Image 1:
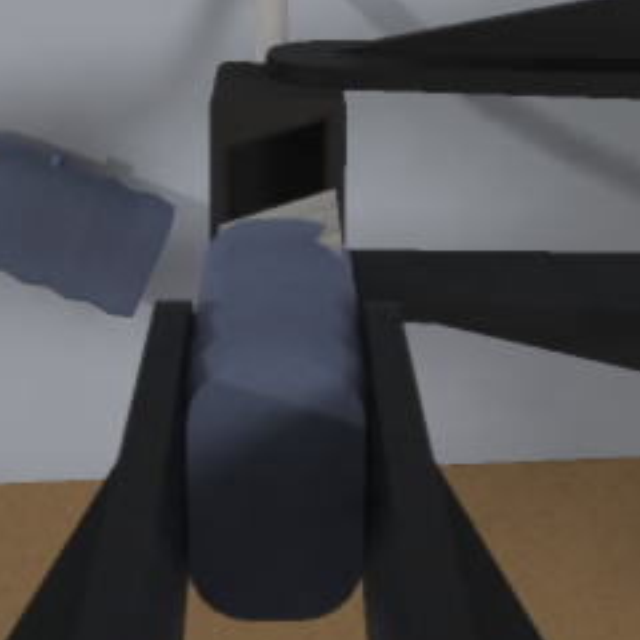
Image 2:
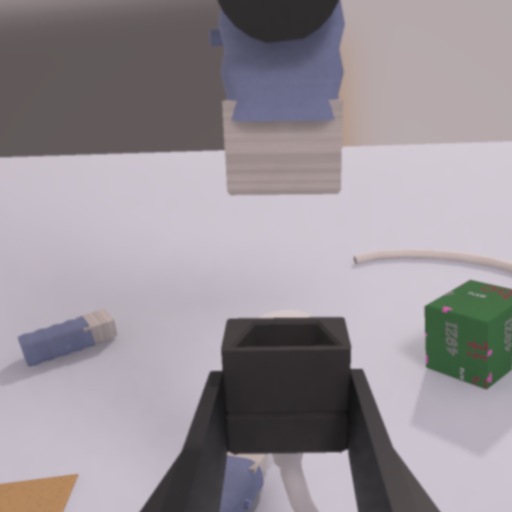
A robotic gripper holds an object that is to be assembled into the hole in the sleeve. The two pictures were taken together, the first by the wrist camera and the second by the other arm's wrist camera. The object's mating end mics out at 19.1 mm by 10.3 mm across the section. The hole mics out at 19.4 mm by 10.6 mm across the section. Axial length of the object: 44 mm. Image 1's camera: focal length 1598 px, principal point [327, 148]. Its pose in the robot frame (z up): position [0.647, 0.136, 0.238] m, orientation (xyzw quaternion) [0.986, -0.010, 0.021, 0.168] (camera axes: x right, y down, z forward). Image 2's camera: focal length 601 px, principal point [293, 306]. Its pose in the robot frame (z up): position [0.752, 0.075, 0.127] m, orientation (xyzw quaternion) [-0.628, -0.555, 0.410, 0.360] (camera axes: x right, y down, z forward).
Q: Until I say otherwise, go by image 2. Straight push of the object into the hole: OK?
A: Yes. It's lined up and straight, so slide it straight in.
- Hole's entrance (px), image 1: [277, 207]
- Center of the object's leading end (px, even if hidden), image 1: [277, 287]
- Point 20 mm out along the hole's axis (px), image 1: [277, 261]
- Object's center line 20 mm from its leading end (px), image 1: [276, 365]
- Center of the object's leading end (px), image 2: [284, 188]
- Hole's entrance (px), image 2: [286, 332]
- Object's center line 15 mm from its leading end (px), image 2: [282, 98]
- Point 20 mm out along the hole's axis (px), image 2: [284, 232]
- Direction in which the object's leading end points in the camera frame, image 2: [0.01, 0.92, 0.39]
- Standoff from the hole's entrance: 27.9 mm
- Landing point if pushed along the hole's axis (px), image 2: [286, 332]
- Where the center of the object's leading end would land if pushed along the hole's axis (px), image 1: [277, 207]
